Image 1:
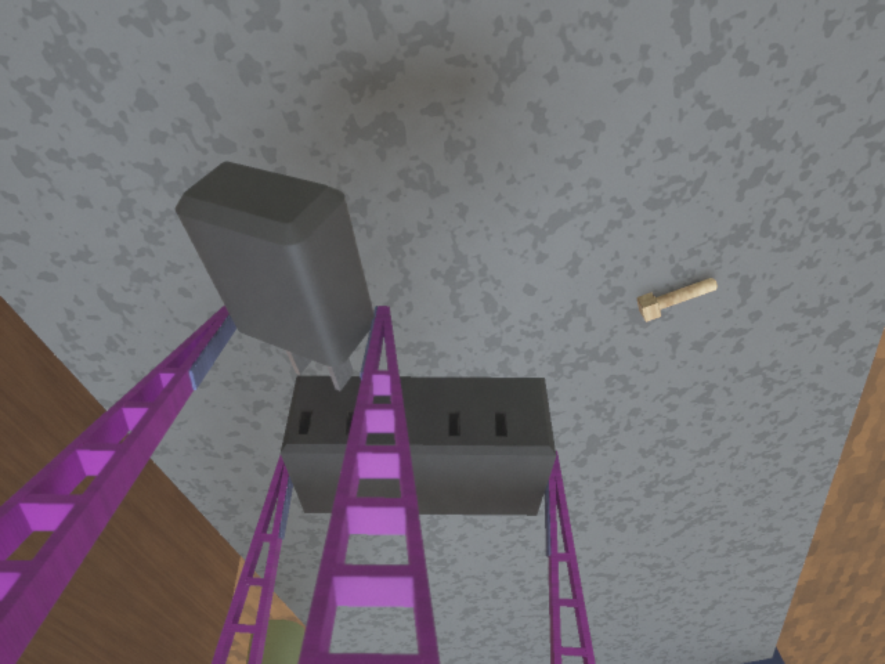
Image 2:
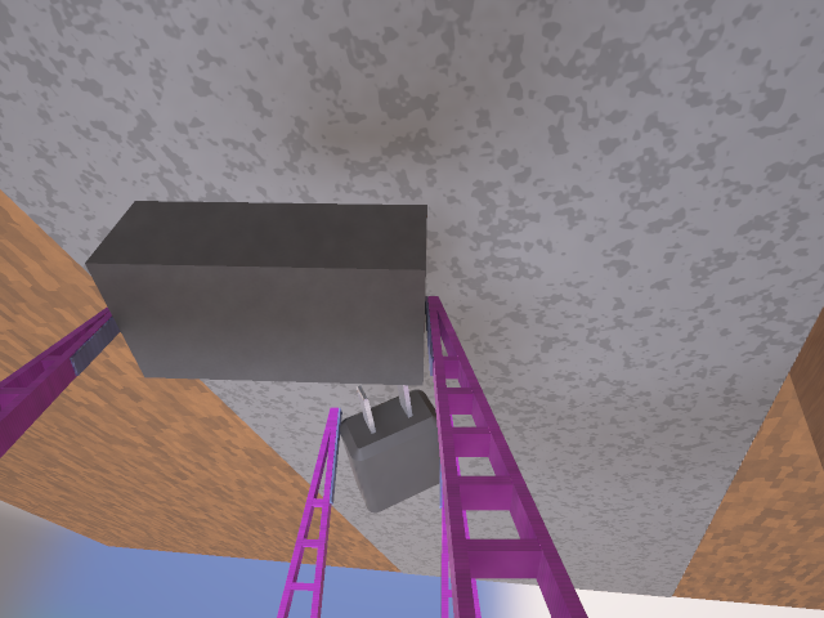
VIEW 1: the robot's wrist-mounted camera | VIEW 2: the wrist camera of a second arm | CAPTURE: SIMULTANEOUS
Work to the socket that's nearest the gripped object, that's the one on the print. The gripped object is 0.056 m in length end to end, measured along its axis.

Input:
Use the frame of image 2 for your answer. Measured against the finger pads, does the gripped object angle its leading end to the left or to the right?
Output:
left

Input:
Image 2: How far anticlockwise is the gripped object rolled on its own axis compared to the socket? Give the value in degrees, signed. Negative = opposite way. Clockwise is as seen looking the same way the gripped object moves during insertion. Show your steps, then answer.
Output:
Across its leading end, its midline runs from (359, 393) to (403, 375)
Matched to the socket, that would run from (358, 385) to (405, 383)
So it's rolled about 27° clockwise
Final answer: -27

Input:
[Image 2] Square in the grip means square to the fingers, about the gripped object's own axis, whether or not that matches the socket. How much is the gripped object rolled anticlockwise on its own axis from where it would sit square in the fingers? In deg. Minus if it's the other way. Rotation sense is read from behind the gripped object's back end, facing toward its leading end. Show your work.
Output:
Across its leading end, its midline runs from (359, 393) to (403, 375)
Square in the fingers, that would run from (358, 385) to (405, 383)
So it's rolled about 27° clockwise
Final answer: -27

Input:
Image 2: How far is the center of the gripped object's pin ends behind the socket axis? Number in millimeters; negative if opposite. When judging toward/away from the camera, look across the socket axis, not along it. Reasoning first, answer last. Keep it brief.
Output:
Image 2: leading end at (381, 384), socket at (380, 364)
Image 1: leading end at (325, 373), socket at (328, 422)
Let g be the gap along the axis, d the offset away from image 2's camera, and s the offset to the right in image 2
s ≈ 0.0 mm
In image 2 it looks 6.0 mm out along the axis: 0.67 g - 0.74 d = 6.0
In image 1 it looks 12.2 mm out along the axis: 0.56 g + 0.74 d + 0.37 s = 12.2
Solving: g = 14.8 mm, d = 5.3 mm
Final answer: 5.3

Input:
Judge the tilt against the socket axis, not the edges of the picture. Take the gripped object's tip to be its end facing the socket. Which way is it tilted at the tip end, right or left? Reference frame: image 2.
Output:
left

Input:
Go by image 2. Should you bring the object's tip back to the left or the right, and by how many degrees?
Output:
The right, 5°
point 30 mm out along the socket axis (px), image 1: (309, 351)
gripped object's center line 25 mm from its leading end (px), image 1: (299, 306)
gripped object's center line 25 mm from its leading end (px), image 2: (391, 432)
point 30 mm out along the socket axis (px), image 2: (384, 428)
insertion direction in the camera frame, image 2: [-0.01, -0.73, -0.68]
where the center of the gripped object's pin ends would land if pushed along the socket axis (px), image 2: (379, 350)
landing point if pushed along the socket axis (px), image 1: (332, 406)
